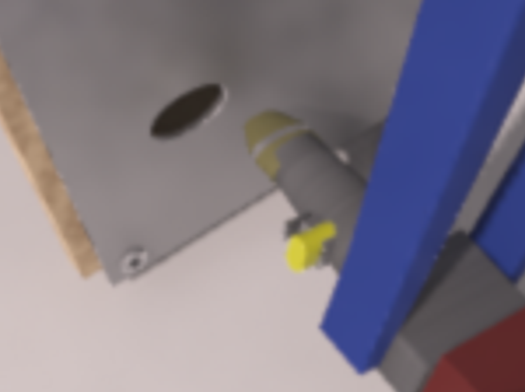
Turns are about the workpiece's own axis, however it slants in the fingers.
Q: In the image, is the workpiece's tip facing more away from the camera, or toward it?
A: Away
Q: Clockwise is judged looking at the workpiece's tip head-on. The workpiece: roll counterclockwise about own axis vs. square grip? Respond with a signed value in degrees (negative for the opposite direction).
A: -6
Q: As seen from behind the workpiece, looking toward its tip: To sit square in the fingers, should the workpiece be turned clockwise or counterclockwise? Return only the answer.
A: Clockwise
